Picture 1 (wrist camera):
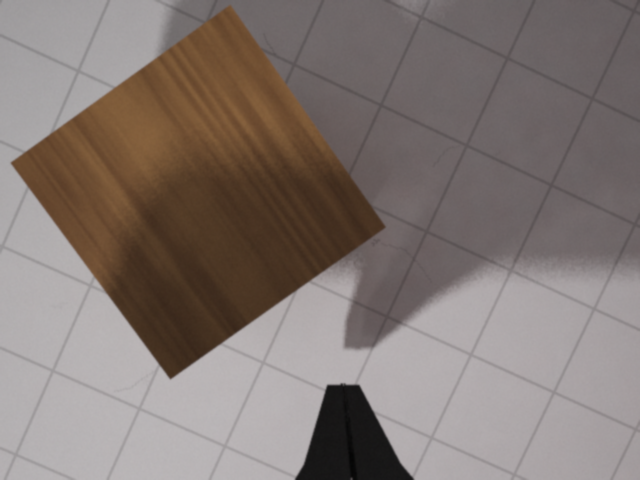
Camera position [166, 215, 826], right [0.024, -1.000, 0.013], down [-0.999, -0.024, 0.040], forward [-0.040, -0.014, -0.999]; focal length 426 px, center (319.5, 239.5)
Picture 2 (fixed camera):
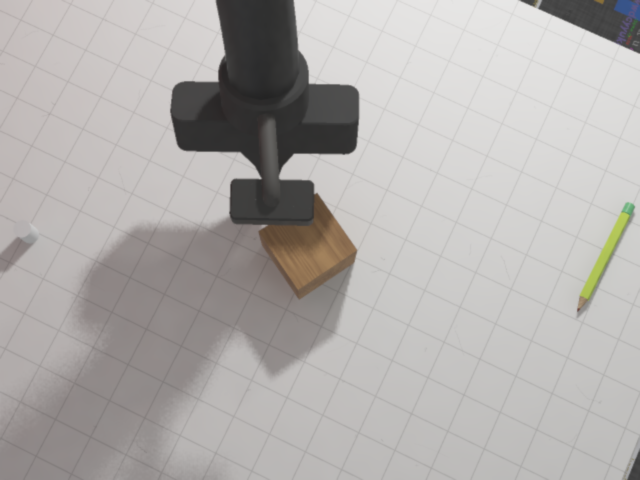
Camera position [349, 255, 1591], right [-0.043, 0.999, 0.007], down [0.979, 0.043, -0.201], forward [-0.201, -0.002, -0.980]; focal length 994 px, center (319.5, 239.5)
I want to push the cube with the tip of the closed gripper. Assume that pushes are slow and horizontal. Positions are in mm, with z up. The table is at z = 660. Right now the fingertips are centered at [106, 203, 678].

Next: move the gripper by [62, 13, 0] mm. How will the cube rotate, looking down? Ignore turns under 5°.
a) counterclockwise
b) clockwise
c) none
a

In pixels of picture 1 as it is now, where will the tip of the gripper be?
[310, 217]

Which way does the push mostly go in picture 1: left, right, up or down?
up

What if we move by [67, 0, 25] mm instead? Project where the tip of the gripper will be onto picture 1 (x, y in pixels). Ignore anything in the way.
[354, 200]

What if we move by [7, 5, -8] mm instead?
[329, 367]

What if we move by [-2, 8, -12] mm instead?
[320, 384]
